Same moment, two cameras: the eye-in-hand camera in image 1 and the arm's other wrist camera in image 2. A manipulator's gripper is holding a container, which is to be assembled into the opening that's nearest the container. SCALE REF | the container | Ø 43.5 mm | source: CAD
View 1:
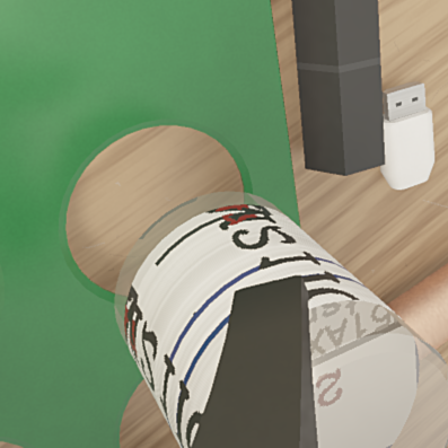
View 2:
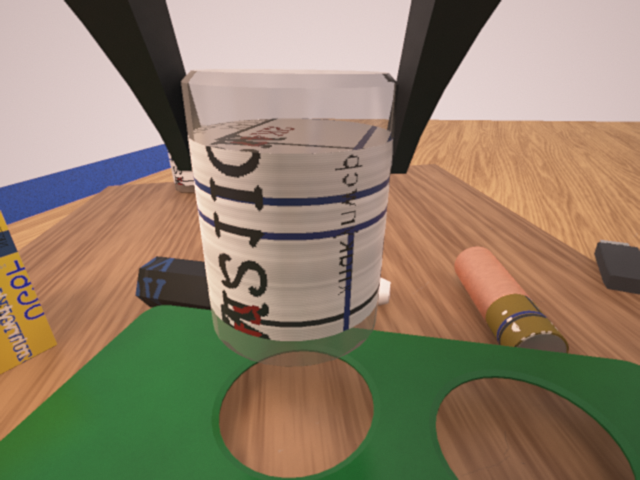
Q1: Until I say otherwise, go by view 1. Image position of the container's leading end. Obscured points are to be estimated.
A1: (208, 278)
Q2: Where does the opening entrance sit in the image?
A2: (161, 215)
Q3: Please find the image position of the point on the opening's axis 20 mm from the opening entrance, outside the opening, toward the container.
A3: (188, 246)
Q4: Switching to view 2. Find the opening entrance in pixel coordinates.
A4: (296, 399)
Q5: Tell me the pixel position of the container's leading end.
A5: (295, 314)
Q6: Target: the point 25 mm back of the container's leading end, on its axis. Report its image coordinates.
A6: (294, 230)
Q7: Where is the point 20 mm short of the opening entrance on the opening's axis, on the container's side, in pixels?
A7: (291, 349)
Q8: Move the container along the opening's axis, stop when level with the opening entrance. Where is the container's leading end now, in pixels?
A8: (303, 401)
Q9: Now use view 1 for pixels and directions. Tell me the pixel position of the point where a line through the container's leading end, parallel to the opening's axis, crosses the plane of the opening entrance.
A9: (163, 222)
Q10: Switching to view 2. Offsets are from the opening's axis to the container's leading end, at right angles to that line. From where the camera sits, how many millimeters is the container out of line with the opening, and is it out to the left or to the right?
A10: 2.0 mm, to the right
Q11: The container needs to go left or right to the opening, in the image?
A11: Left
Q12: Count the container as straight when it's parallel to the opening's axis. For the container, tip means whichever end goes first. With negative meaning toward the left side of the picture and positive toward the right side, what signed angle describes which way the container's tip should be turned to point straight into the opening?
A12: +3°
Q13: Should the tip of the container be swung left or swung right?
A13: It should be swung right.
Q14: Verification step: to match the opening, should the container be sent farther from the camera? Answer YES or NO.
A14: YES
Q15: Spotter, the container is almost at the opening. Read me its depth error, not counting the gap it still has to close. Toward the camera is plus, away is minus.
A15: +0.8 mm
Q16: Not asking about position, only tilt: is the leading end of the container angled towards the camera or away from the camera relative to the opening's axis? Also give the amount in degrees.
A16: 1 degree away
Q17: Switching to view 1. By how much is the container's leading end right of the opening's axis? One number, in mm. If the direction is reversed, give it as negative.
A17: 0.2
